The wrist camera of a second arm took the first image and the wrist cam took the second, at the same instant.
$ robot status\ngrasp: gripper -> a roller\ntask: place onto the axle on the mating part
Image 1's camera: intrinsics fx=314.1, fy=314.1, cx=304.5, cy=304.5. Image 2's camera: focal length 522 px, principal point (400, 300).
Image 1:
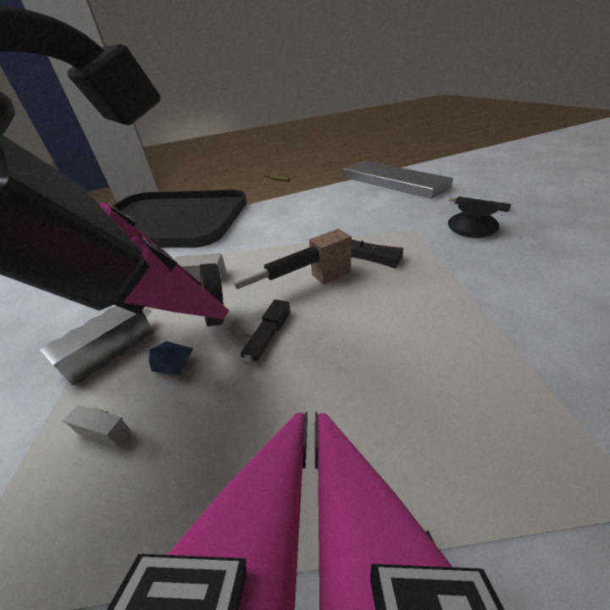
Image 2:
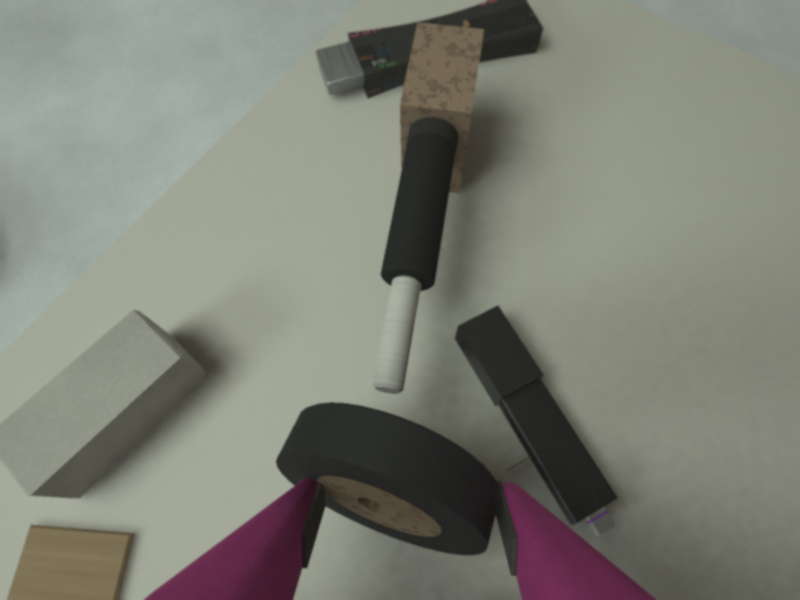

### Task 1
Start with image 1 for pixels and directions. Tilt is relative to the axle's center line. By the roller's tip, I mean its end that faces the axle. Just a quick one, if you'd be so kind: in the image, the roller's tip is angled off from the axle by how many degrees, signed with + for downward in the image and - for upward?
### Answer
+17°

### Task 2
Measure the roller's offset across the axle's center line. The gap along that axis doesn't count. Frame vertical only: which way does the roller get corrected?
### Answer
Toward the top

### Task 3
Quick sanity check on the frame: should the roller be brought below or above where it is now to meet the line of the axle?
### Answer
Above

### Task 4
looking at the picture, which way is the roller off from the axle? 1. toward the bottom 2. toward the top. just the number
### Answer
1

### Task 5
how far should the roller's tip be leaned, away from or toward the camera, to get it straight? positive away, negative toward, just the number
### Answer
+2°

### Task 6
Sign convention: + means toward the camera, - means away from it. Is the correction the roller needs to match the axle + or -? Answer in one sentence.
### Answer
The correction is -.

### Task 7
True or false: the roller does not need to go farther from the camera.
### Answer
False

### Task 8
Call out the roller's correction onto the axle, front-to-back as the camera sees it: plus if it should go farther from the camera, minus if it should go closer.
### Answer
+4.7 mm
